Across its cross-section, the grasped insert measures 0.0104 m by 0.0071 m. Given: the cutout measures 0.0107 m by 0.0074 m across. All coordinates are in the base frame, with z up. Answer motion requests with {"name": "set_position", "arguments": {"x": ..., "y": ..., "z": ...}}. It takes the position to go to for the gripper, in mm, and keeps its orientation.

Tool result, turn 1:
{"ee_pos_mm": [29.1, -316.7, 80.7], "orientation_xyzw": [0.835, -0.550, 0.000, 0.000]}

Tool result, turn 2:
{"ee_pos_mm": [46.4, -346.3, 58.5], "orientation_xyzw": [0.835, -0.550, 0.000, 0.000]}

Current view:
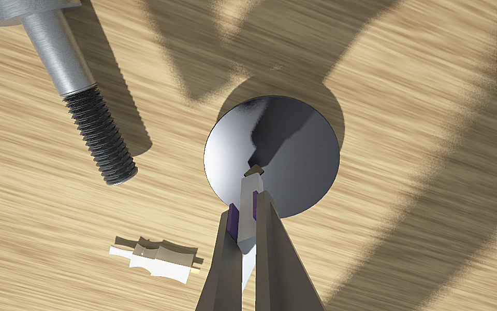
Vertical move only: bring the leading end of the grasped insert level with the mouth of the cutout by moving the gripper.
{"name": "set_position", "arguments": {"x": 46.4, "y": -346.3, "z": 47.7}}
